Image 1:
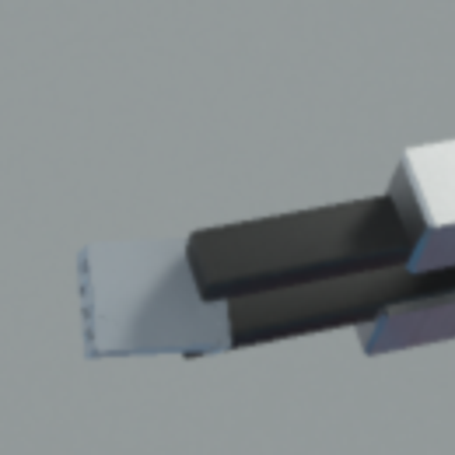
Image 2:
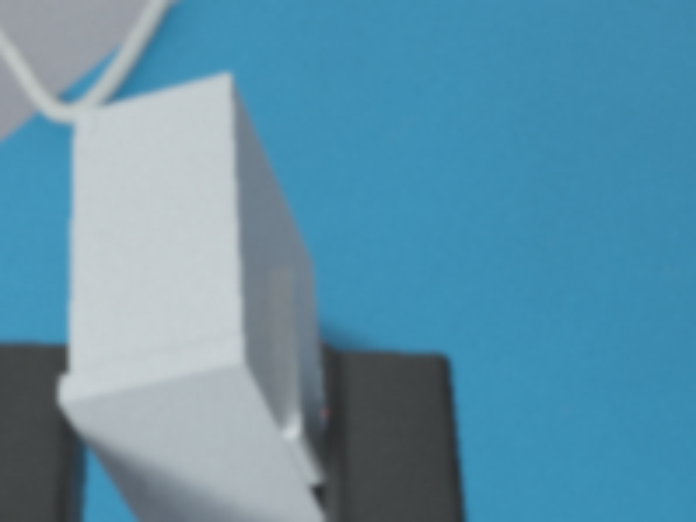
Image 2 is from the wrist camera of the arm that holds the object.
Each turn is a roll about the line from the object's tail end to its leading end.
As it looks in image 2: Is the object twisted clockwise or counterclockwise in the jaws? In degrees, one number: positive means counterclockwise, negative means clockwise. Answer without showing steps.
19
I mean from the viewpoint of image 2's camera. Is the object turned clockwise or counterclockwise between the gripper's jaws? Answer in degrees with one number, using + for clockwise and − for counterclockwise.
-19
